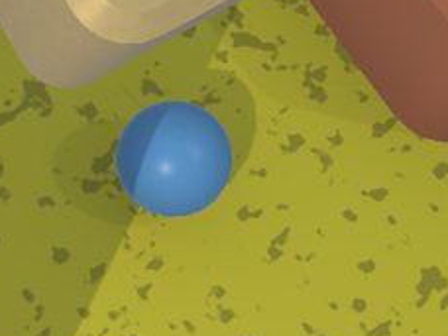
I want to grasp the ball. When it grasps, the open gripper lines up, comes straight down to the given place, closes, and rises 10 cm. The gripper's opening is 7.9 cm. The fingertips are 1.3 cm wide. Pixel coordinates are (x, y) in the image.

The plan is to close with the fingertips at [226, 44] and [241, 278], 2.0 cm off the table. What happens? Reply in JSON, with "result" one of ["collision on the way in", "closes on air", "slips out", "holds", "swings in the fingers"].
{"result": "slips out"}
